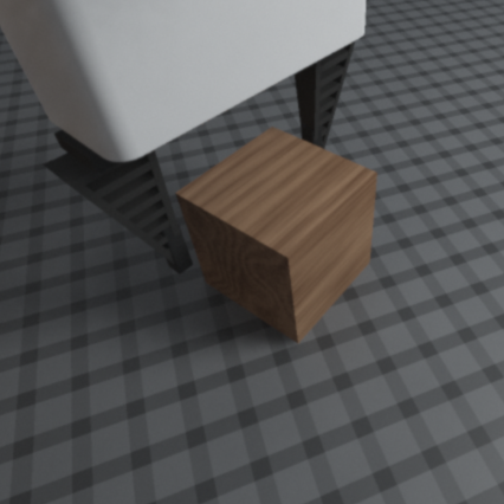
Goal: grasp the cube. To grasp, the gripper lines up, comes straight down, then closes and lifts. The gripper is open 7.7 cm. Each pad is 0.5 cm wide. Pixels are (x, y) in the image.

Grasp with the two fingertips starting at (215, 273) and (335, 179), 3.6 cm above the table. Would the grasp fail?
No
